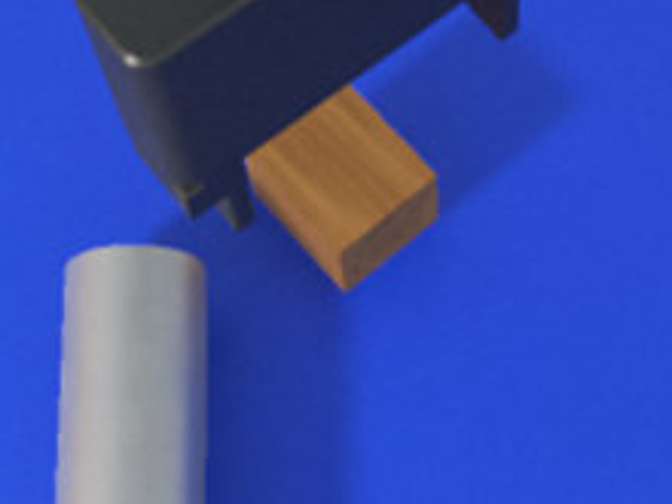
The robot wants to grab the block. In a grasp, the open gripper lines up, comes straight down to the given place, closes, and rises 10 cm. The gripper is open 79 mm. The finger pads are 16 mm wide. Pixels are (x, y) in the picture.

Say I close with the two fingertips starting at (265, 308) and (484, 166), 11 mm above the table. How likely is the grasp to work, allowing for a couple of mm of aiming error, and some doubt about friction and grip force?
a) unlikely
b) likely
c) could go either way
b
